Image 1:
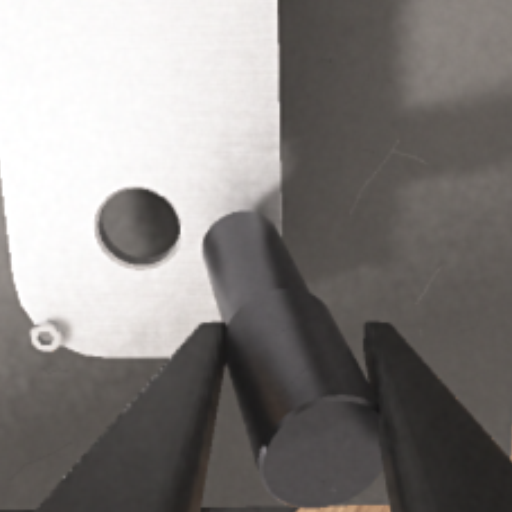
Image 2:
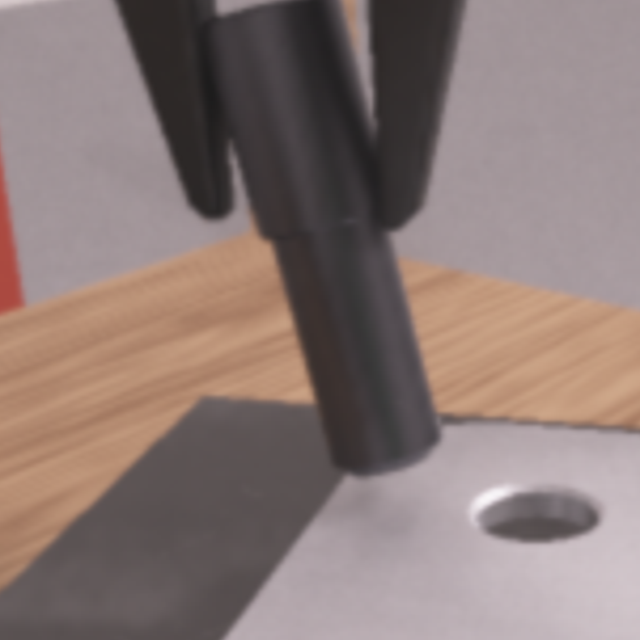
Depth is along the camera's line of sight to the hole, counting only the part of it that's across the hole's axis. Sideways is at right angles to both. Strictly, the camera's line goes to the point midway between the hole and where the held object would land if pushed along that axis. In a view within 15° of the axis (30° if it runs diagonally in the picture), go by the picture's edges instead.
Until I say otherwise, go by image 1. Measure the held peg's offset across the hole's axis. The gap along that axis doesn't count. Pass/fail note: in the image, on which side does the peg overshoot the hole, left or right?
Right

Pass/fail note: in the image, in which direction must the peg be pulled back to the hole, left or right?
Left

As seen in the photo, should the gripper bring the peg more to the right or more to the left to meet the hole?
It should bring it more to the left.

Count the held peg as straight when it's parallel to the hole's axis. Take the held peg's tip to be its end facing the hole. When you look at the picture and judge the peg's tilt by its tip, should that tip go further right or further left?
The tip should go further right.
